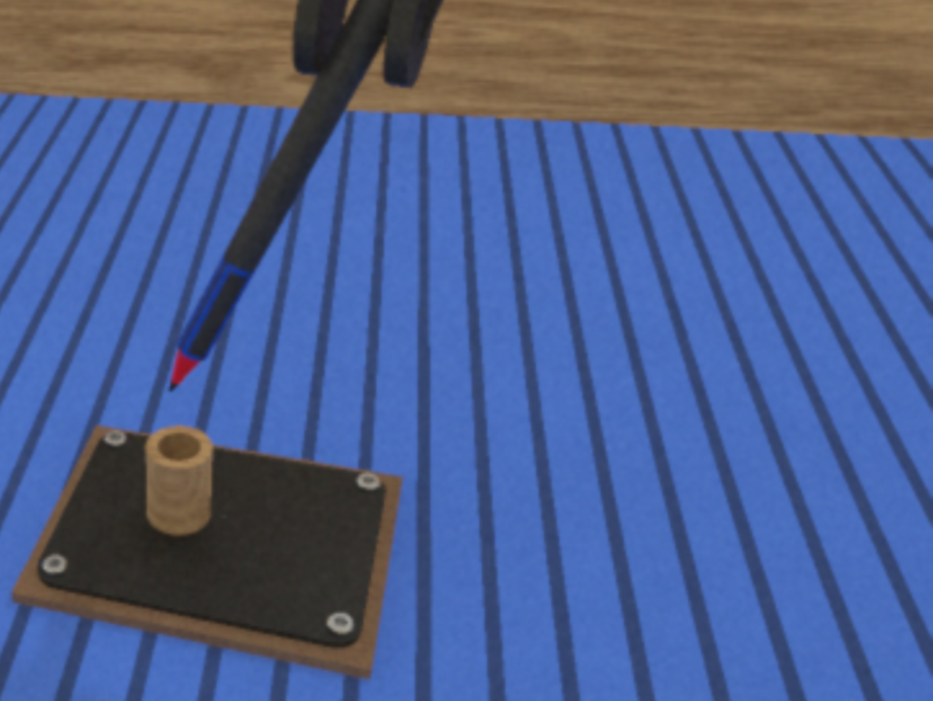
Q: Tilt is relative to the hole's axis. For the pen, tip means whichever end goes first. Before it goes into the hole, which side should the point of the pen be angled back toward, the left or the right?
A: It should be angled back toward the right.
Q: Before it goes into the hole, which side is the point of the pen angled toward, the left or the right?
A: It's angled toward the left.
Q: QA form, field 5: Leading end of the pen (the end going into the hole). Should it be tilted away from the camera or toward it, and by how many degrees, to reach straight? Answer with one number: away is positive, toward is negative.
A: -5°
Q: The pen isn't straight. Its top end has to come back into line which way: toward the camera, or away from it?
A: away
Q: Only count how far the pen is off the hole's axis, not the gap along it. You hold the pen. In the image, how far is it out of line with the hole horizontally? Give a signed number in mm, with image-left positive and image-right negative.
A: +2.6 mm
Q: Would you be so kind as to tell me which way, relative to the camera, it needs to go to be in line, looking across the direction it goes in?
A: Toward the camera
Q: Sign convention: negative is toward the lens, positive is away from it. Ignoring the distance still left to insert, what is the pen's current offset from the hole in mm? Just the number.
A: 9.3
